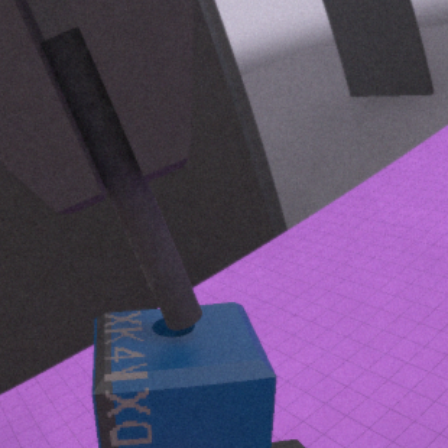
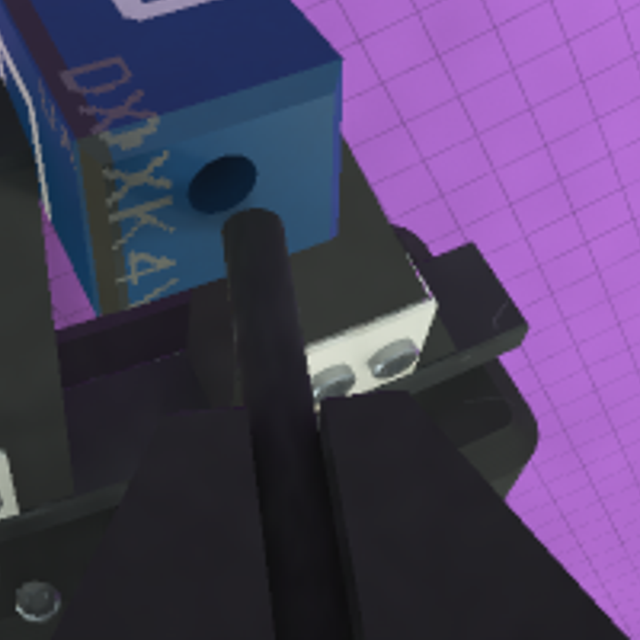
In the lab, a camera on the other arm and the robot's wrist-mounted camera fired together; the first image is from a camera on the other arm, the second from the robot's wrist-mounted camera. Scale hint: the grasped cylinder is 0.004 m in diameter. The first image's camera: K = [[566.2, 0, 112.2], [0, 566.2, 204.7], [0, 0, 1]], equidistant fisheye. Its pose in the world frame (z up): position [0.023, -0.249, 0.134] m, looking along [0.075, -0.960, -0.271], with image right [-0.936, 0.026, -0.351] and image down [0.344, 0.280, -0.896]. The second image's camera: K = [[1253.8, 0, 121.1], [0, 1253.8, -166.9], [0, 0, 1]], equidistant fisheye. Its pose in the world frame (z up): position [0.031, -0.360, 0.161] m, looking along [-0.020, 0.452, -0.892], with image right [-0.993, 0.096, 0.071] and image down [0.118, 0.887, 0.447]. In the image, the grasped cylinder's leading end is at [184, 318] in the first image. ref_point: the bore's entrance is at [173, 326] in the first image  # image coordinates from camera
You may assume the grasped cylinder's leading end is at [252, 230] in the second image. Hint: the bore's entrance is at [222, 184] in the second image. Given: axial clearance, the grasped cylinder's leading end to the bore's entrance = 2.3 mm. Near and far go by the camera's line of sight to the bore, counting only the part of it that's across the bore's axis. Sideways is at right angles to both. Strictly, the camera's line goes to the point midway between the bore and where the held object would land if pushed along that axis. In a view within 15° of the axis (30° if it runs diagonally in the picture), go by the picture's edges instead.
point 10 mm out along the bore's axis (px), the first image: [169, 243]
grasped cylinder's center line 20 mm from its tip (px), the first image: [110, 147]
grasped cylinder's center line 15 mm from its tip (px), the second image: [280, 416]
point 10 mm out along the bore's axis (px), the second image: [291, 287]
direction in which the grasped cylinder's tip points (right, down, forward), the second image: [-0.03, -0.46, 0.89]
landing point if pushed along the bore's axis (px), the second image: [238, 208]
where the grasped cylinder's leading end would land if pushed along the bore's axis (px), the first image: [185, 336]
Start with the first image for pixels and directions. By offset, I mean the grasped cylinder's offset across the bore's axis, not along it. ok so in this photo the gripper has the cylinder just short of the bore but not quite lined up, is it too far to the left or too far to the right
too far to the right
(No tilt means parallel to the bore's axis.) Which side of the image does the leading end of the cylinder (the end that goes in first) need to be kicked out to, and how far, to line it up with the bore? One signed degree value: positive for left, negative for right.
18°
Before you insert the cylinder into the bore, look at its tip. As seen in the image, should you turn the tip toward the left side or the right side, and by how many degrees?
The left side, 18 degrees
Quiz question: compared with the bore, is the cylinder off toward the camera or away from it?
Toward it
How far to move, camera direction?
2 mm away from the camera.
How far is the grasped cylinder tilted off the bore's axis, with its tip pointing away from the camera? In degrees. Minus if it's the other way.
2
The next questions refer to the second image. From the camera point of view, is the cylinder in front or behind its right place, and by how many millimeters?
Behind, 3 mm
